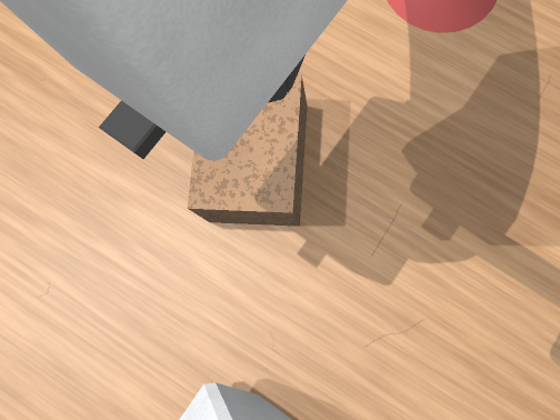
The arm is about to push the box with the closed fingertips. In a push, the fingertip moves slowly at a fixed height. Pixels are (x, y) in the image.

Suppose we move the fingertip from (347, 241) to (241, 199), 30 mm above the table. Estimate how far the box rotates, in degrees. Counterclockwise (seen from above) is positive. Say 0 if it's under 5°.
-25
